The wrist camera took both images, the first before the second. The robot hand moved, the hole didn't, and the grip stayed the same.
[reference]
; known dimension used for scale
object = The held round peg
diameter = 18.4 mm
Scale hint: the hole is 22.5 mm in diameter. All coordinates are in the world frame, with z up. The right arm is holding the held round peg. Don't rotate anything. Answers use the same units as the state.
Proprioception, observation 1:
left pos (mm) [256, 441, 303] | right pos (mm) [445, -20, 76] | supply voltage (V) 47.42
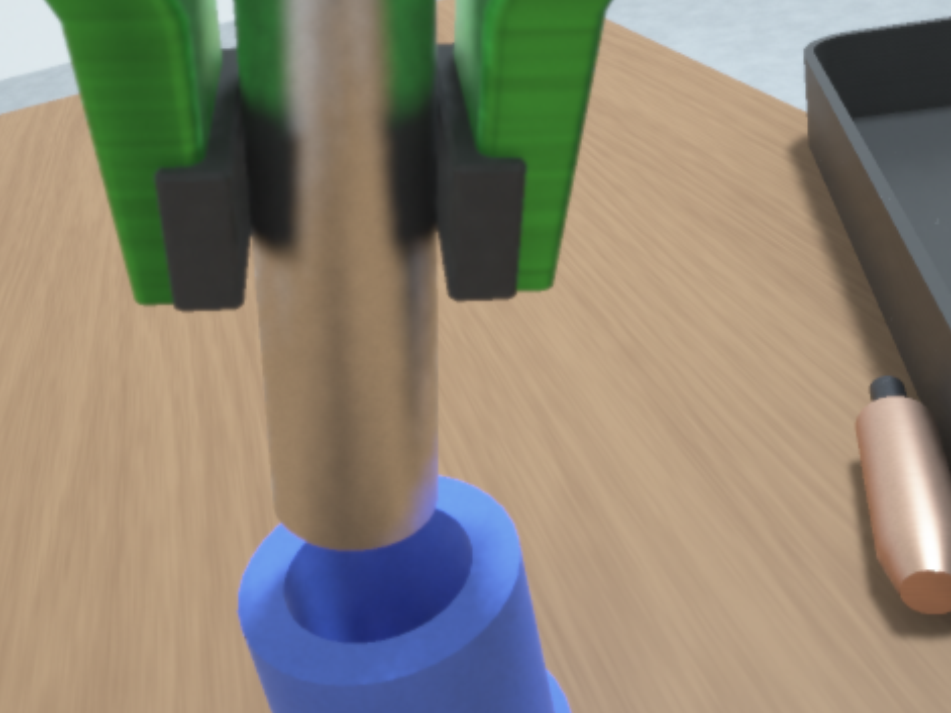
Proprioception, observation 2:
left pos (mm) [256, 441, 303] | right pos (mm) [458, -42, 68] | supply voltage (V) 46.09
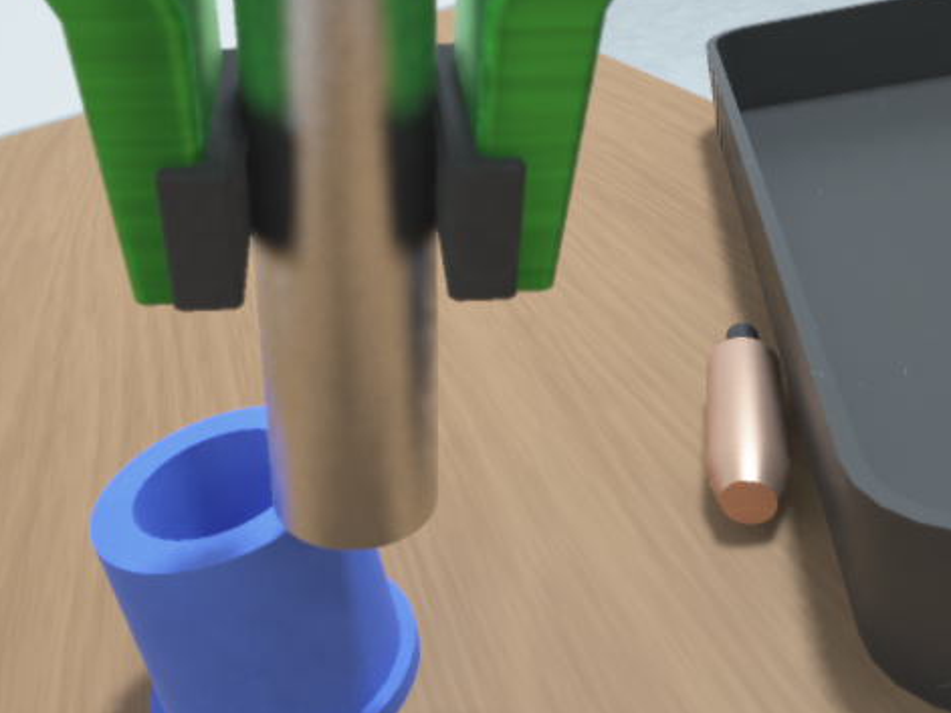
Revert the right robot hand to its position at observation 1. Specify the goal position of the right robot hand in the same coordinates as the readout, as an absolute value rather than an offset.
[445, -20, 76]
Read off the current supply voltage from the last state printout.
46.09 V
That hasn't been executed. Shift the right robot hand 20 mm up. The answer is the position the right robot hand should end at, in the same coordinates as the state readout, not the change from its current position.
[458, -42, 88]
